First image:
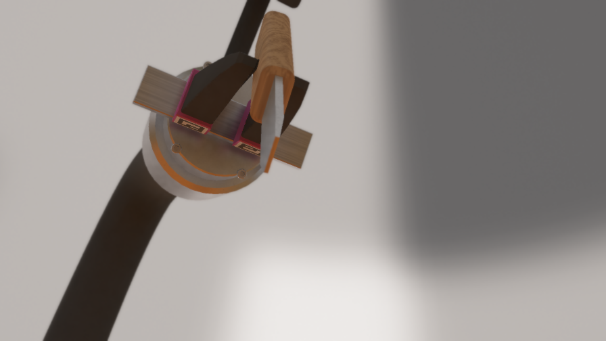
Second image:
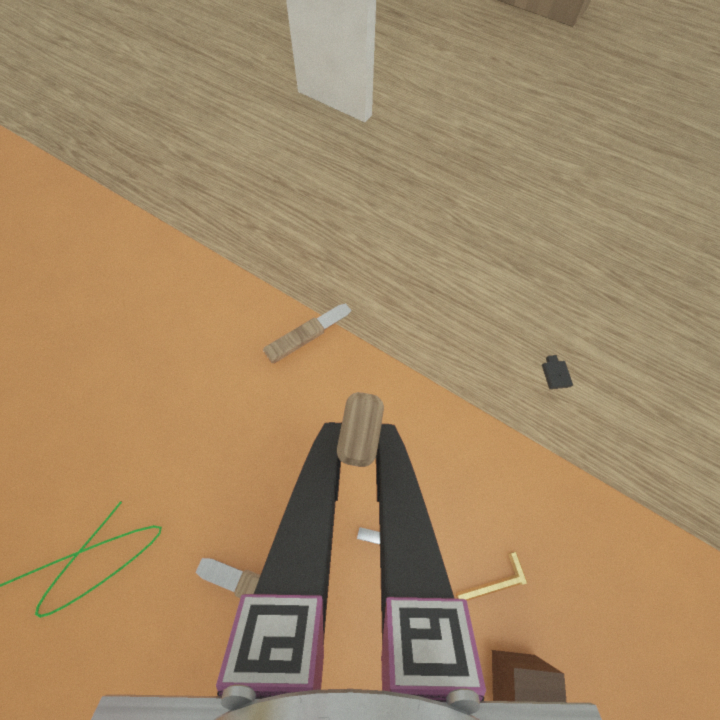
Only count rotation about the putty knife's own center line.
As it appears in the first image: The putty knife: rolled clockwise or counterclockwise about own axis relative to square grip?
counterclockwise

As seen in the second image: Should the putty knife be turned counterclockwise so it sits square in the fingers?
yes
